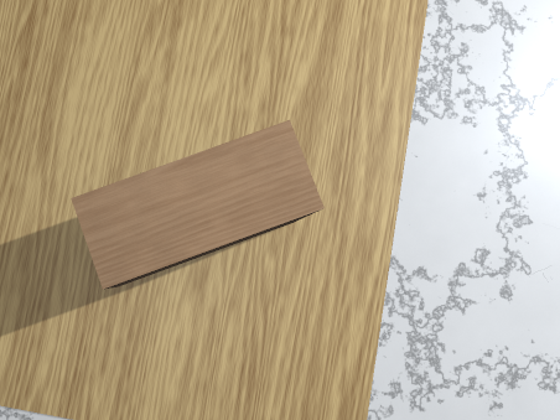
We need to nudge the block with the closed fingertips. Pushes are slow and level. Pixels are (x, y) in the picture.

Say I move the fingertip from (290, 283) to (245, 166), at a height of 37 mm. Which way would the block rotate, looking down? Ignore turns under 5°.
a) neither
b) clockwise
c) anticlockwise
c

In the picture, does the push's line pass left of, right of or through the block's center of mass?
Right of it

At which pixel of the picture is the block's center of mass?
(194, 212)

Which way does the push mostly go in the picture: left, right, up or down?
up
